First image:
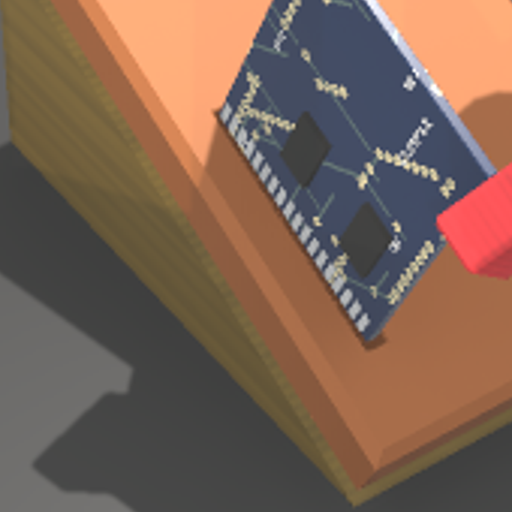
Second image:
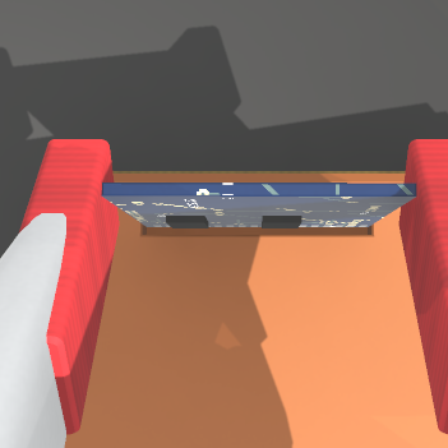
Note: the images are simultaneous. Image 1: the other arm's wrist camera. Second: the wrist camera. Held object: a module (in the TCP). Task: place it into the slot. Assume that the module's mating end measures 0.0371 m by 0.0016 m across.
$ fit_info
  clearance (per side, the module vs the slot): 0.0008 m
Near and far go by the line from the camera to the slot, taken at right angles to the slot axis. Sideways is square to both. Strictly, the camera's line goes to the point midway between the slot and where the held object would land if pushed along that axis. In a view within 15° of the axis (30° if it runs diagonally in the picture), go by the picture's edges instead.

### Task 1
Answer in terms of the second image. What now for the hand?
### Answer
It's lined up and straight, so guide it straight in.
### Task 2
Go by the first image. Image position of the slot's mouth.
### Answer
(298, 223)
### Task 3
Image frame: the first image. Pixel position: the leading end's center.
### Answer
(295, 223)
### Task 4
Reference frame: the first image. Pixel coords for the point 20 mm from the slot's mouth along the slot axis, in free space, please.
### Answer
(342, 150)
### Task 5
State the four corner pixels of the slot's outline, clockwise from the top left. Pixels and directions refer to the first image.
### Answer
(213, 112), (232, 103), (386, 340), (367, 350)
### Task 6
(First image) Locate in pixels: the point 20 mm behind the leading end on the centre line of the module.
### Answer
(338, 150)
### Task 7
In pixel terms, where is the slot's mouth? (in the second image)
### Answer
(257, 225)
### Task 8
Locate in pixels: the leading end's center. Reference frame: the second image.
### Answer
(257, 222)
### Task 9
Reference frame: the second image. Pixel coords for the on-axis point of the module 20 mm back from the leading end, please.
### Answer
(258, 210)
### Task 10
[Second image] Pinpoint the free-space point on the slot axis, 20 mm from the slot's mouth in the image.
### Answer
(257, 214)
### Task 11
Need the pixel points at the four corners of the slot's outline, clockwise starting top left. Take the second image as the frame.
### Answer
(142, 215), (371, 216), (372, 234), (141, 234)
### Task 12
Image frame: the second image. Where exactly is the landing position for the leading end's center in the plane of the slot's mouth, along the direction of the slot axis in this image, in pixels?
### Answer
(257, 222)
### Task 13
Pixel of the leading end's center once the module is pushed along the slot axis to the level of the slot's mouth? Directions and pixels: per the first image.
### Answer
(294, 224)
